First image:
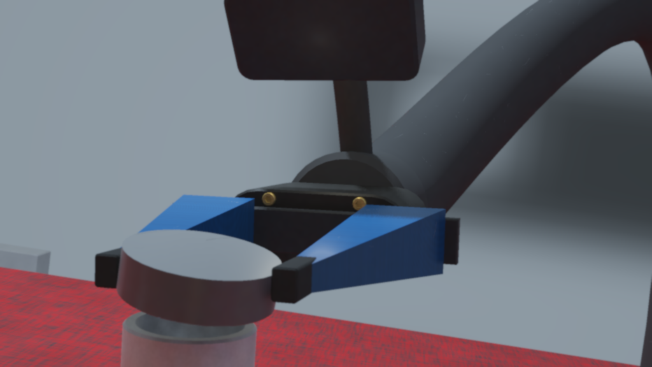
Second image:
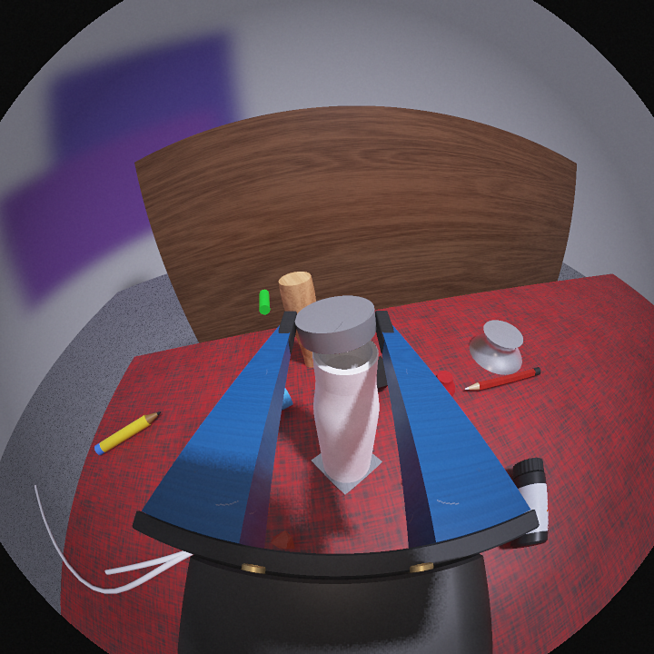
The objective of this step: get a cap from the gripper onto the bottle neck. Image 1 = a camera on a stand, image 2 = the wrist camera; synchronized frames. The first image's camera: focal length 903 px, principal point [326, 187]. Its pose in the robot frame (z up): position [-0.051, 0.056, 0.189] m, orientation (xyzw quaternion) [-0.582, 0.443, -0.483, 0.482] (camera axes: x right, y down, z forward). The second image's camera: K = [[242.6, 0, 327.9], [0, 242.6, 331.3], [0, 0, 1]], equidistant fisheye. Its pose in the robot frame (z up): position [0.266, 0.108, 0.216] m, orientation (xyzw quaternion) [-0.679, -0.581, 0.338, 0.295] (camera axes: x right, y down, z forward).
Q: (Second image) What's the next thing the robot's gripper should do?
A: Swing the cap's back end 7.0° right and 4.0° towards the camera, pivoting on its leading end. Move the cap 4 mm right and 5 mm towards the camera. Then slide it straight on.
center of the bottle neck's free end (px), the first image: [190, 322]
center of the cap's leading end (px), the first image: [196, 296]
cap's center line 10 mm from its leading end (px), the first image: [202, 258]
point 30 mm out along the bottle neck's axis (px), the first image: [196, 208]
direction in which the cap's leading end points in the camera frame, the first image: [-0.17, 0.97, 0.20]
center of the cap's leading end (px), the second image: [337, 331]
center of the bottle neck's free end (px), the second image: [345, 350]
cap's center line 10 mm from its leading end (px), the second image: [334, 314]
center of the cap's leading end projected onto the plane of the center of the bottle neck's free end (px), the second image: [338, 344]
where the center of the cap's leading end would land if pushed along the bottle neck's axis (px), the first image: [194, 329]
